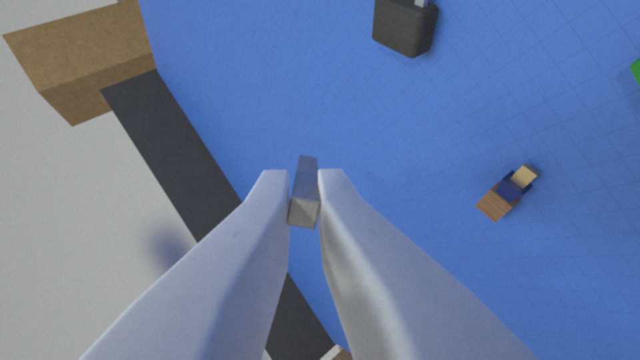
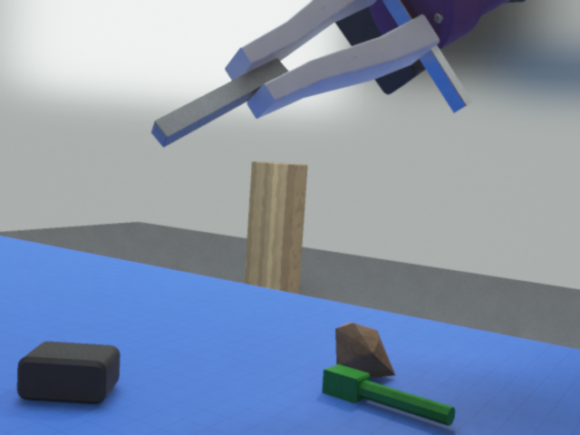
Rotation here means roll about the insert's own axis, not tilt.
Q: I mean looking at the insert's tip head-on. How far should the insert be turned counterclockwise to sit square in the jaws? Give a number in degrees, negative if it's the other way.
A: -11
